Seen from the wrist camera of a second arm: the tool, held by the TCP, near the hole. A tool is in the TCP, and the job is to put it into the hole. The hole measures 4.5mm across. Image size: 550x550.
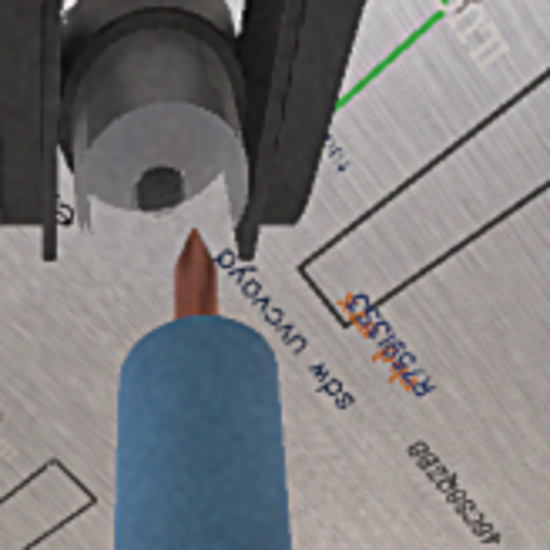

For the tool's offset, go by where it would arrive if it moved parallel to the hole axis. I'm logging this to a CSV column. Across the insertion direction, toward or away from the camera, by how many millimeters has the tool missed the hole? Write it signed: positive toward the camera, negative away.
-3.2
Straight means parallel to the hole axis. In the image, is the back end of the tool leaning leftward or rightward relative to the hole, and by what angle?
Leftward, 4°
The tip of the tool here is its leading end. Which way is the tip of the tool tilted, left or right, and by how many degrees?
Right, 4 degrees
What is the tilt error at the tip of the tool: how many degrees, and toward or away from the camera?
3° toward the camera
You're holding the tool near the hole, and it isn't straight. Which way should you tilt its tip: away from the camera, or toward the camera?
away
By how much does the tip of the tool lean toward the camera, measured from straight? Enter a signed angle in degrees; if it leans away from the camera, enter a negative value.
3°
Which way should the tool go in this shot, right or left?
It should go left.
